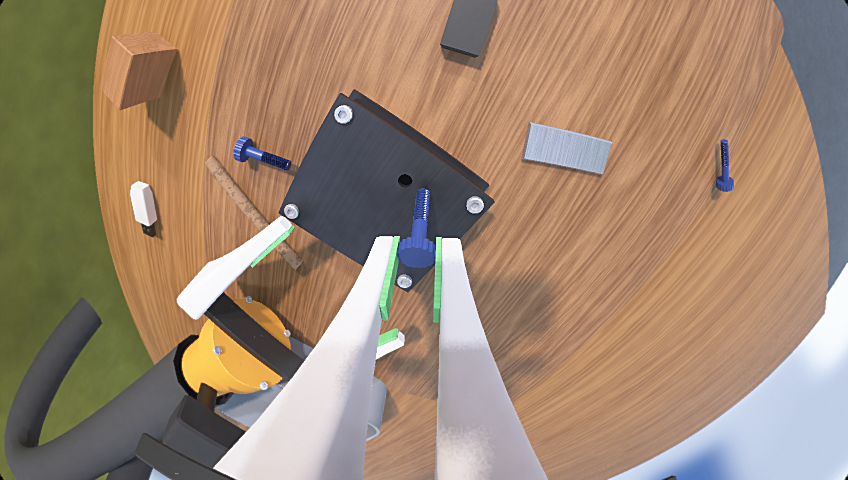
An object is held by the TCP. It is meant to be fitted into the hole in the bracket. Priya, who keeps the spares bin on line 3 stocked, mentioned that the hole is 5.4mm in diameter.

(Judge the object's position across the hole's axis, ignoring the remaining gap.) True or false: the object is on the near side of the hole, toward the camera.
False
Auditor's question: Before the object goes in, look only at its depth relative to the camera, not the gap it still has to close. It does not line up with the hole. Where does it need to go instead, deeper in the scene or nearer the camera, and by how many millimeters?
Nearer the camera, 1.3 mm
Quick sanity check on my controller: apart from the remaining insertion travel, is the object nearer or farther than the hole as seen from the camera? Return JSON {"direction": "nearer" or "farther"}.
{"direction": "farther"}
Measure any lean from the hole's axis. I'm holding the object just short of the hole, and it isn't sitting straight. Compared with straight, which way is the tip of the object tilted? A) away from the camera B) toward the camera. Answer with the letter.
B
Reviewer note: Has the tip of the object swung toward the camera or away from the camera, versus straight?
The tip has swung 21° toward the camera.
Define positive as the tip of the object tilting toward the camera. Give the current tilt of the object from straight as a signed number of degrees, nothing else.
21
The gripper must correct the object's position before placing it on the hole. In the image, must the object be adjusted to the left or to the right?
To the left
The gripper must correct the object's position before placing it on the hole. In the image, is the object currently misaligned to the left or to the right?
To the right
